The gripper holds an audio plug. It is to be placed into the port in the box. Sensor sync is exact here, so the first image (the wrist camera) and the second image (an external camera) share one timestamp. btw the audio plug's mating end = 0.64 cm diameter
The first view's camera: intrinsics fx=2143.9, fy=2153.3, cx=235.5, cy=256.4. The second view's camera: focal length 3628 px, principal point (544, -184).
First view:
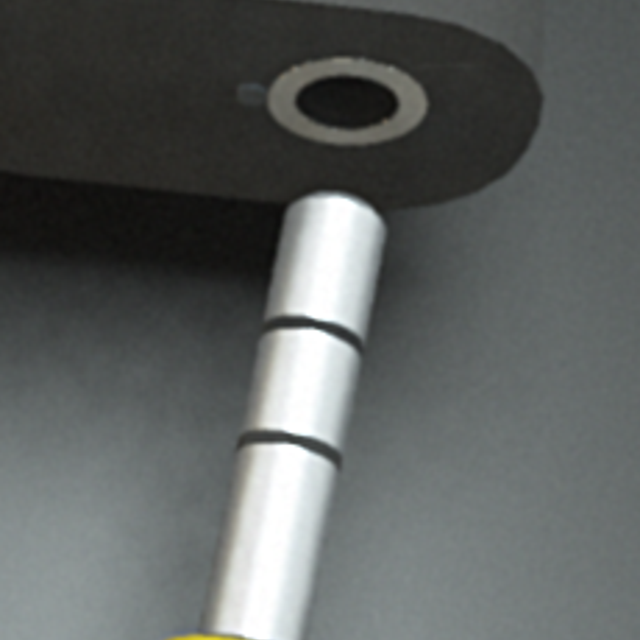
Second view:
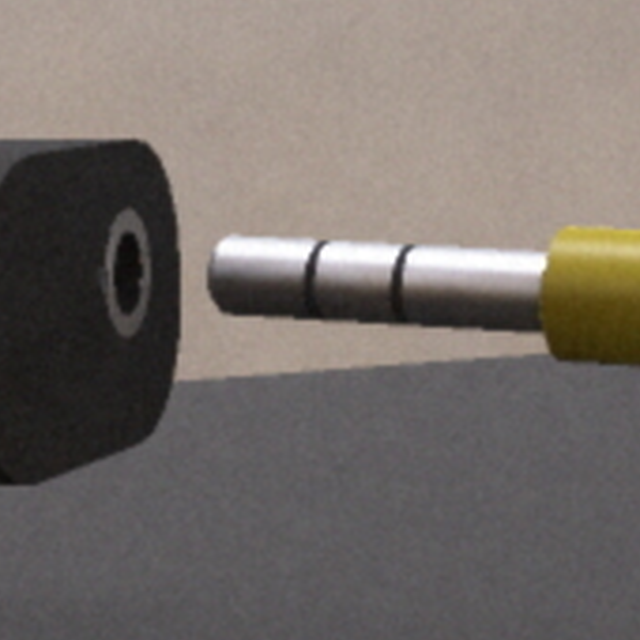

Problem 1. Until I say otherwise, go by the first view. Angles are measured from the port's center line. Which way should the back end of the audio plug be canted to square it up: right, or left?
It should be canted right.
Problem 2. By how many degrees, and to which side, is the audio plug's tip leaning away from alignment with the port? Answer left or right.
8 degrees, right
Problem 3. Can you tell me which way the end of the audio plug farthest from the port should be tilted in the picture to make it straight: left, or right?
Right
